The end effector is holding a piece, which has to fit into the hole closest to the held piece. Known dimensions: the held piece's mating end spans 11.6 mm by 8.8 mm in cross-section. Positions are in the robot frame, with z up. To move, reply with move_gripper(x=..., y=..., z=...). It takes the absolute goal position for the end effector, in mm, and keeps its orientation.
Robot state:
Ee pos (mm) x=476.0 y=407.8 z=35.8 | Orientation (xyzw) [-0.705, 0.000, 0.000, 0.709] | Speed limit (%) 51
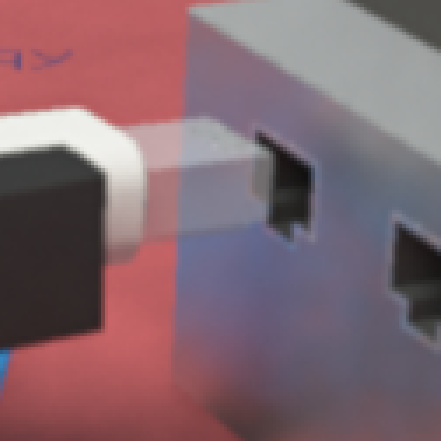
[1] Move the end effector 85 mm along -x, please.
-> move_gripper(x=391.0, y=407.8, z=35.8)
